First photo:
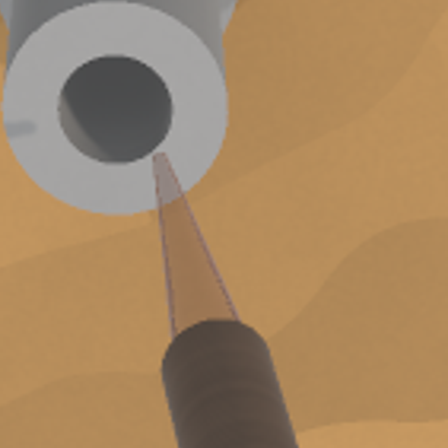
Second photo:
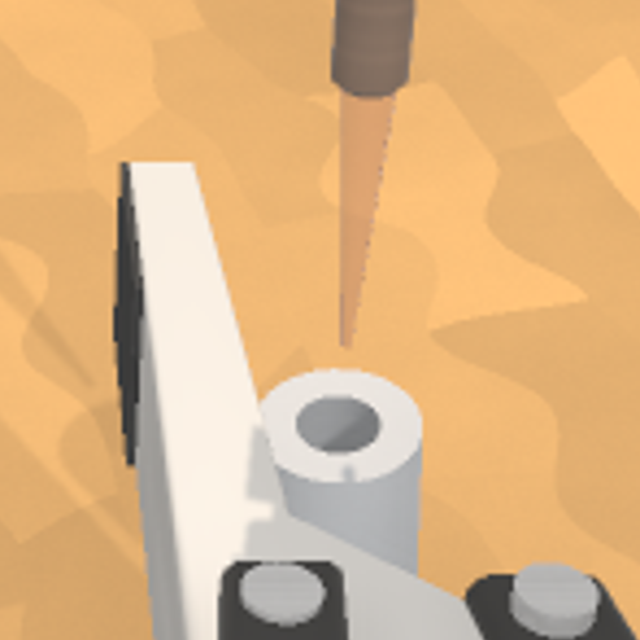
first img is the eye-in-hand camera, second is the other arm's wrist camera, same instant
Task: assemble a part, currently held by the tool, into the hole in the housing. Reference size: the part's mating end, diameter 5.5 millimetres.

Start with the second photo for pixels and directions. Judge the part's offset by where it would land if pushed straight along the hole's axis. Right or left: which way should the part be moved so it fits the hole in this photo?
left
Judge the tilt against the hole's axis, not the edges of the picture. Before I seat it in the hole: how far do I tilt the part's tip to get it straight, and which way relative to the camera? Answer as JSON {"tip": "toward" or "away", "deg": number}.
{"tip": "away", "deg": 6.1}
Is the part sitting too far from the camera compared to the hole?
Yes
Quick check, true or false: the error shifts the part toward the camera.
False
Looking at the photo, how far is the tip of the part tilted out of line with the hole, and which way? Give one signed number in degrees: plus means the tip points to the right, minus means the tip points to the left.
-3.8°
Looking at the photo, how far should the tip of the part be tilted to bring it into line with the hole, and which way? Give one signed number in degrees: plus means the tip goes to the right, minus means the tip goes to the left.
3.8°
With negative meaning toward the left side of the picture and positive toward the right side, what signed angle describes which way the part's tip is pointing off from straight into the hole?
-3.8°
